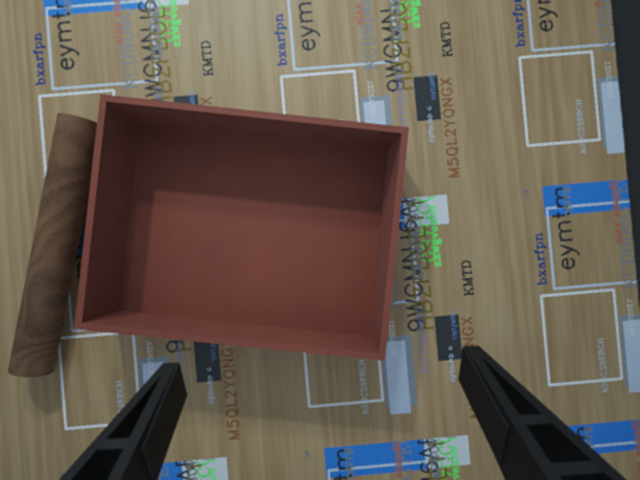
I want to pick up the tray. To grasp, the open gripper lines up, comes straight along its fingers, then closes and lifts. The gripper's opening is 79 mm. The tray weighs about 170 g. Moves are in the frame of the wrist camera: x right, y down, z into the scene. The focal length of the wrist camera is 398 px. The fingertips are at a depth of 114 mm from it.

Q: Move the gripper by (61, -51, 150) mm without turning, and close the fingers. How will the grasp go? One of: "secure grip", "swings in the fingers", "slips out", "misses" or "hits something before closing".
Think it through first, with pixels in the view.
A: Open fingertips: (354, 222) and (472, 216)
Their height above the table: 23 mm
Way in: clear.
The fingers overlap it by 30 mm from their tips.
Width at the pads: 6 mm
Once gripped, the pads press on it head-on.
Weight: about 170 g
Center of mass: (251, 229)
The pads can hold that.
Answer: secure grip
